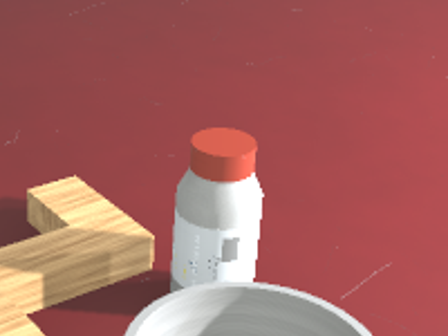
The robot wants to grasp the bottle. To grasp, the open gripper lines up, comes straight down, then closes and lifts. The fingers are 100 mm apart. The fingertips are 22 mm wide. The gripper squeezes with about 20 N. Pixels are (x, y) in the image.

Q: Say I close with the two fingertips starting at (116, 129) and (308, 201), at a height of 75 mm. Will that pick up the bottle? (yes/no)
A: yes
